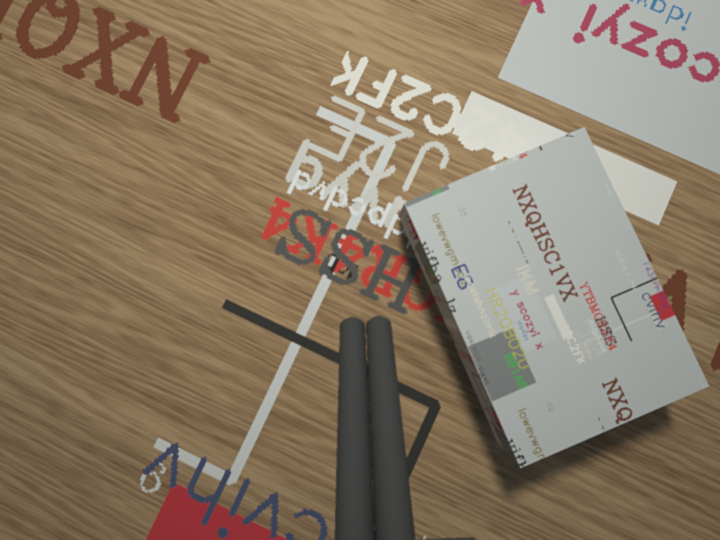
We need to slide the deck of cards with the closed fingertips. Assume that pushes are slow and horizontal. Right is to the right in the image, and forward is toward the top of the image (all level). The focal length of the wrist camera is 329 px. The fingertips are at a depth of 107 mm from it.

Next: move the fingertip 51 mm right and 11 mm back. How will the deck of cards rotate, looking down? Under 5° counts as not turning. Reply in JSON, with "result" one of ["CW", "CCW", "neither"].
{"result": "CCW"}

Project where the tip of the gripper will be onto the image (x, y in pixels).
(523, 366)

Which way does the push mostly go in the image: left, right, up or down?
right

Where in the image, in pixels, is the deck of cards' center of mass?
(538, 292)

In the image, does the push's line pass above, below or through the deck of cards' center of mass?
Below it

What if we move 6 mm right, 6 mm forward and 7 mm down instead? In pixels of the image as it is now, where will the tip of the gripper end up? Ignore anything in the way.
(381, 310)

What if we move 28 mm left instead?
(278, 330)

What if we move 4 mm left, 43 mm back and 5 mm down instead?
(353, 458)

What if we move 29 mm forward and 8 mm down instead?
(365, 246)
